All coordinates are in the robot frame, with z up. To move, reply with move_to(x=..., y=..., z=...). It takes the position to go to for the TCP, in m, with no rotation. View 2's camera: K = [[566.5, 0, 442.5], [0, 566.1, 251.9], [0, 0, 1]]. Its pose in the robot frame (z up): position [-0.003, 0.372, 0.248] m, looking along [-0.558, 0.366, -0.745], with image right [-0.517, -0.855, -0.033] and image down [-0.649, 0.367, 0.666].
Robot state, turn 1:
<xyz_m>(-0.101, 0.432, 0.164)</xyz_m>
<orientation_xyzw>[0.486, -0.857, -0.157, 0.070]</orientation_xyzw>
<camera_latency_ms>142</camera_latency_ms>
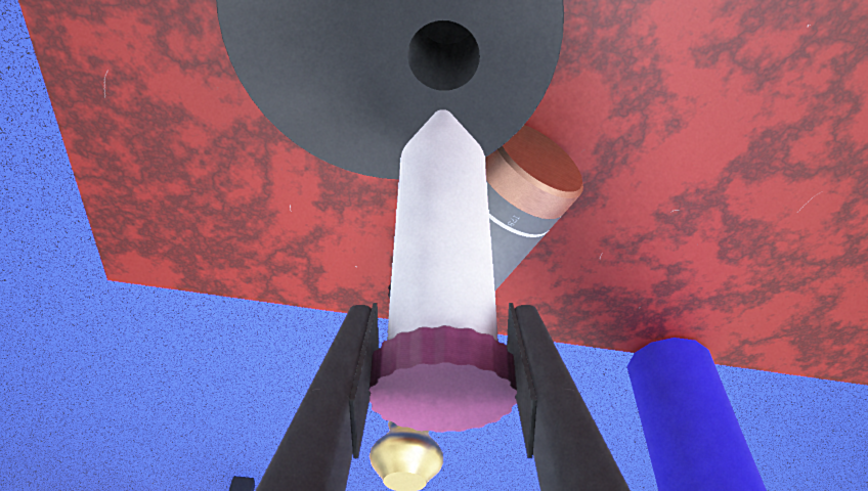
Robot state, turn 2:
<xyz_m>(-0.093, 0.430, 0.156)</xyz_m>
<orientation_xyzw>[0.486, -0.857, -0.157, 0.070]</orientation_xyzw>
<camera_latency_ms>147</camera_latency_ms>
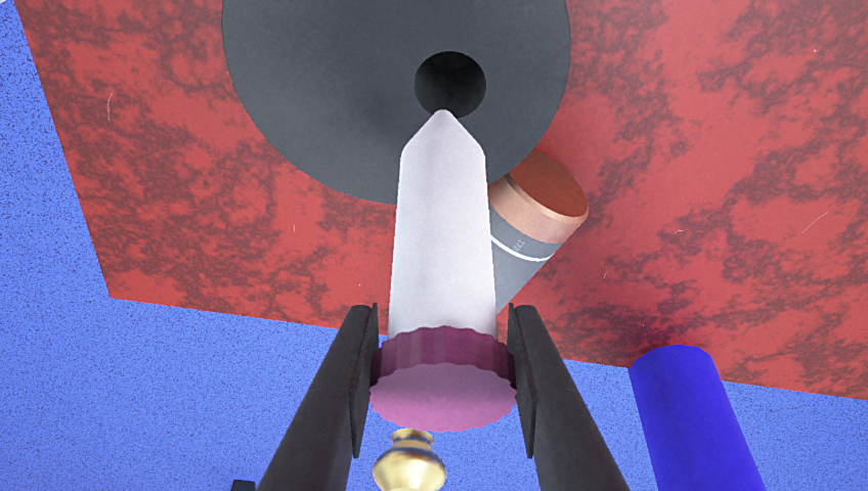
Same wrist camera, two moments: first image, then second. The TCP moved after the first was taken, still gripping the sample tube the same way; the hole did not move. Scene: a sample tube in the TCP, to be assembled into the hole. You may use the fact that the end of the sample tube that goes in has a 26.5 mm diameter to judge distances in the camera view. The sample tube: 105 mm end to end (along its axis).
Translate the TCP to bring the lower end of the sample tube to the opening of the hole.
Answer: move_to(x=-0.094, y=0.428, z=0.132)
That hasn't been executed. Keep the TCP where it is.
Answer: move_to(x=-0.093, y=0.430, z=0.156)
